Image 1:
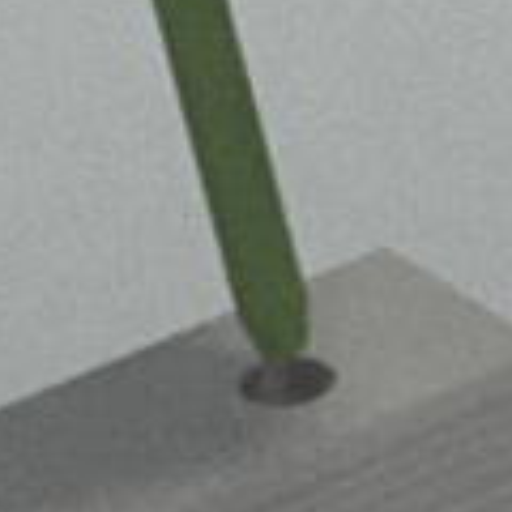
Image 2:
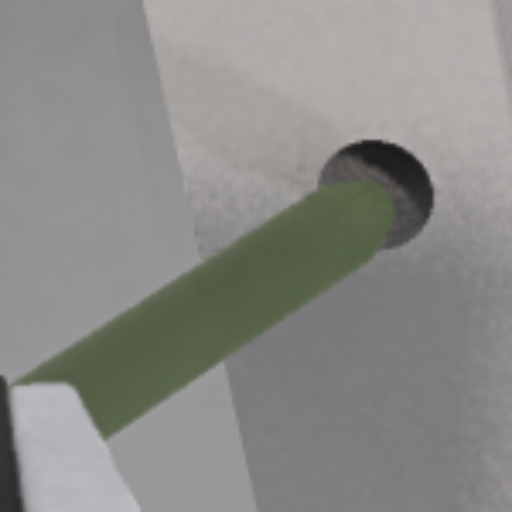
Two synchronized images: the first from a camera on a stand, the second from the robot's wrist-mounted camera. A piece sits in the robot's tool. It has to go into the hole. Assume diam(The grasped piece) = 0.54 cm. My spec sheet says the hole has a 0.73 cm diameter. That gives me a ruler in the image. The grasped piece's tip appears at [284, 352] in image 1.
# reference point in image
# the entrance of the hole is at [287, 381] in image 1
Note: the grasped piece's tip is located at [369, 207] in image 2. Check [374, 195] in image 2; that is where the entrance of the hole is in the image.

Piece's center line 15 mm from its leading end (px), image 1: [231, 156]
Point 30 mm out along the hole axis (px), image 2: [282, 385]
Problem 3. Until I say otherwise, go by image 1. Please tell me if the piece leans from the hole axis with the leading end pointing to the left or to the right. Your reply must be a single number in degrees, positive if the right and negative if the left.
8
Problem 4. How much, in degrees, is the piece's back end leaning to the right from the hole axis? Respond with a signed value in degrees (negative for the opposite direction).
-8
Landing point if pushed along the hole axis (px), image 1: [288, 382]
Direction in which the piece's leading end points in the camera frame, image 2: [0.63, -0.37, 0.68]
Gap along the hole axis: 2 mm
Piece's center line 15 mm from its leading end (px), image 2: [240, 292]
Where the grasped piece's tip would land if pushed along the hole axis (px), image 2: [376, 194]
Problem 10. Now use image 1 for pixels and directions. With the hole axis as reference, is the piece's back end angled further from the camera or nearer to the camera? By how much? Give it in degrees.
19 degrees further
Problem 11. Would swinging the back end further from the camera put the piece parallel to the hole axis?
No
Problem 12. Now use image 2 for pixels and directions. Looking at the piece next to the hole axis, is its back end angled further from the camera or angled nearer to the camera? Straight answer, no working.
Further
